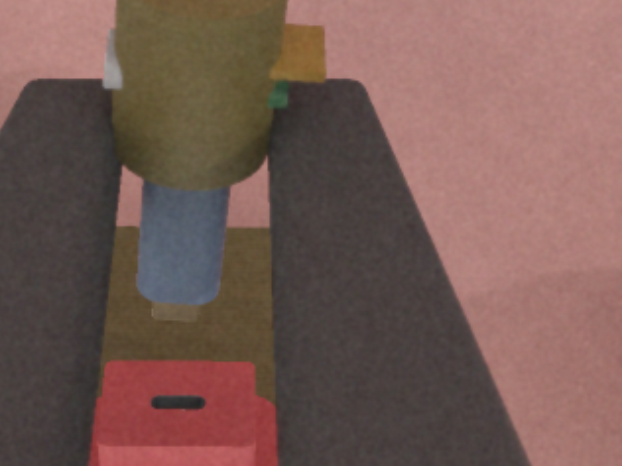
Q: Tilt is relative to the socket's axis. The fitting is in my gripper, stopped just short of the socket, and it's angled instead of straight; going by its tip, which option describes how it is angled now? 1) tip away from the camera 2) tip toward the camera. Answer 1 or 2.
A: 1
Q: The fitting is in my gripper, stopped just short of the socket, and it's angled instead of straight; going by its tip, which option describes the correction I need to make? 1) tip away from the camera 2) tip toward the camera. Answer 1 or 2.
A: 2
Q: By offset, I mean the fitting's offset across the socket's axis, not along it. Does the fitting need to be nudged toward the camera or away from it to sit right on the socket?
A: Toward it
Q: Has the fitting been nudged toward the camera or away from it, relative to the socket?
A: Away from it
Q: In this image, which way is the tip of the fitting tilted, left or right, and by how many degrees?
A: Left, 4 degrees
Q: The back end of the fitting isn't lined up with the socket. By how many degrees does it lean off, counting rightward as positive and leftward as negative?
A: +4°
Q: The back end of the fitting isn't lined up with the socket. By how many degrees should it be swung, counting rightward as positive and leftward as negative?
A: -4°
